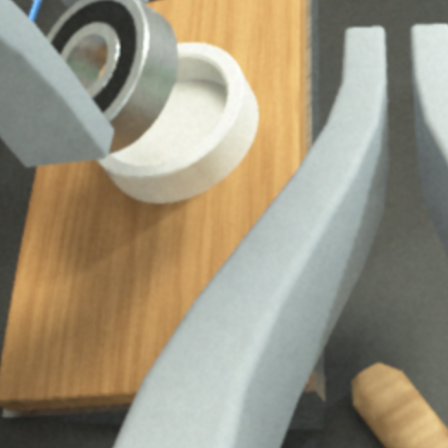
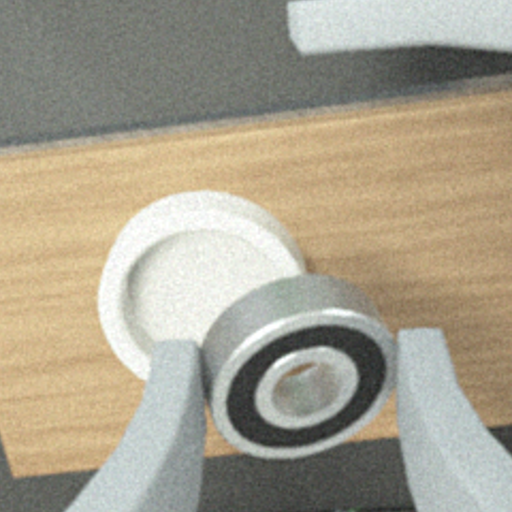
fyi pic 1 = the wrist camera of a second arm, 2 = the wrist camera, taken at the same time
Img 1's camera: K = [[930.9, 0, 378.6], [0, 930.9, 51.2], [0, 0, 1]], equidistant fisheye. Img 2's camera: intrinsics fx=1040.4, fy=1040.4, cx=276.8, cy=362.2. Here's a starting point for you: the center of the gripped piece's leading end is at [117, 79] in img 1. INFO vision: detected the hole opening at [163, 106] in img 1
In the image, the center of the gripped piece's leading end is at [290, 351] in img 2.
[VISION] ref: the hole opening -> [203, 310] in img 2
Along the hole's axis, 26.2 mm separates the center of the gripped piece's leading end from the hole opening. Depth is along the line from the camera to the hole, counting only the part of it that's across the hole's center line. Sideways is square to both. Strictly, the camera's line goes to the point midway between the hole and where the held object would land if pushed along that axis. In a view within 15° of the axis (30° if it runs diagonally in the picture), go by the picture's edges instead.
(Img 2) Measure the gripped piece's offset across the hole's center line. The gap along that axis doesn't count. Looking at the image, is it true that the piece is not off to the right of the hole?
No
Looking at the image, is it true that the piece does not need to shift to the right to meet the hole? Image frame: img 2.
Yes
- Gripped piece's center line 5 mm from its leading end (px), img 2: [299, 373]
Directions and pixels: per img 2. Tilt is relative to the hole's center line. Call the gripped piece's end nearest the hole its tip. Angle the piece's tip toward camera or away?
away
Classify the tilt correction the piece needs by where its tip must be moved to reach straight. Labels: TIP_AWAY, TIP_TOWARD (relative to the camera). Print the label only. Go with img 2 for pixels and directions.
TIP_AWAY
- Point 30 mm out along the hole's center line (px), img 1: [101, 11]
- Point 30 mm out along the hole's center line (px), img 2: [192, 399]
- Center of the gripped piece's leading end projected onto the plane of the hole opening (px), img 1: [174, 161]
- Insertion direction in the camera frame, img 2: [0.00, -0.49, 0.87]
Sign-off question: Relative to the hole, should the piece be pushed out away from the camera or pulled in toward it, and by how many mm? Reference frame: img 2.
Out away from the camera, 7.1 mm
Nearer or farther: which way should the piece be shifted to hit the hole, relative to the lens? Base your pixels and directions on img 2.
Farther
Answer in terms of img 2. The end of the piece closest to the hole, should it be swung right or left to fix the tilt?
It should be swung right.
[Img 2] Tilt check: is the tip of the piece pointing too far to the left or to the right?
left
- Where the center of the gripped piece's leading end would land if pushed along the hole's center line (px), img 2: [288, 278]
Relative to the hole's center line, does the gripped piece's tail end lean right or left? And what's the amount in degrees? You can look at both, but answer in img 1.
Left, 20.5°
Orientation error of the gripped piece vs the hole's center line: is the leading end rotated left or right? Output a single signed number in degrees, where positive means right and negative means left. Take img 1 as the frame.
+20.5
